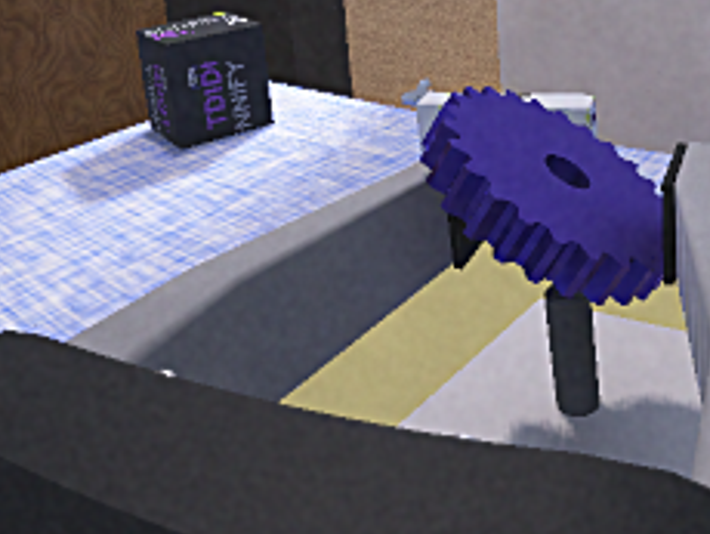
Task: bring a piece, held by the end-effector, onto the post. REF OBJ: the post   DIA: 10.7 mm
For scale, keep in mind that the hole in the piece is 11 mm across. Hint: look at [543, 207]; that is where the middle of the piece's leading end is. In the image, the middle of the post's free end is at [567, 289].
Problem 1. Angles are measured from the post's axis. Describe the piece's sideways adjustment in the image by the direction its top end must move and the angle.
Left, 33°

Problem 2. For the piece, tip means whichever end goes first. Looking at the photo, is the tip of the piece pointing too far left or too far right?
It's pointing too far left.

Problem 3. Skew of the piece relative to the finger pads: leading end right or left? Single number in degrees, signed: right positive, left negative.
-34

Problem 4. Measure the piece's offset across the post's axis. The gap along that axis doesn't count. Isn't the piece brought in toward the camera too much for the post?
Yes

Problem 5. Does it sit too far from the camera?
No.

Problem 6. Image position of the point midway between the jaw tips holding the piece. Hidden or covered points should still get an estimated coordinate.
[584, 184]

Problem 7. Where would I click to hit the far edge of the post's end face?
[565, 280]

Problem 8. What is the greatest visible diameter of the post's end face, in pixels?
39

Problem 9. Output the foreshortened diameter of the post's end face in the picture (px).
19

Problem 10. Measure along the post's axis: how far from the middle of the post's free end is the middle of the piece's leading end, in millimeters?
23.2 mm

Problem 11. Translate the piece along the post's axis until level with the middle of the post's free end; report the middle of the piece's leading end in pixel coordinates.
[552, 301]

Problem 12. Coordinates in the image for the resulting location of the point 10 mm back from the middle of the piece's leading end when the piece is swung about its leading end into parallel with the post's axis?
[540, 163]
